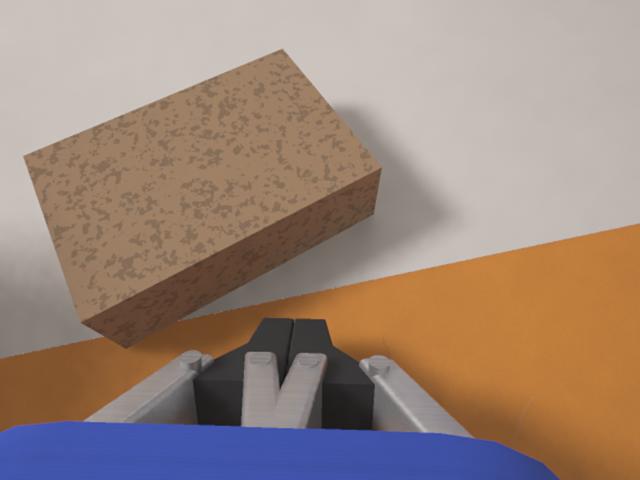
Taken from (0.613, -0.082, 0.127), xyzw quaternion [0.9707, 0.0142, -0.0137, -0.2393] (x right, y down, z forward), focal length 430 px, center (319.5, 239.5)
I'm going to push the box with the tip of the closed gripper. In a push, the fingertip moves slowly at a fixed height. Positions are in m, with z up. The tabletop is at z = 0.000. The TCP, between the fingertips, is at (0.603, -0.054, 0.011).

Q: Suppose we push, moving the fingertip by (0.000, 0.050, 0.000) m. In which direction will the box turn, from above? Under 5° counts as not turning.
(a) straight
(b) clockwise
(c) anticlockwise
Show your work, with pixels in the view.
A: The push goes from (294, 346) to (303, 191).
In the view, it goes mostly up.
The center of mass is at (210, 187).
The push's line passes right of the center of mass.
Pushing up, right of the center of mass, turns it counterclockwise.
Answer: c
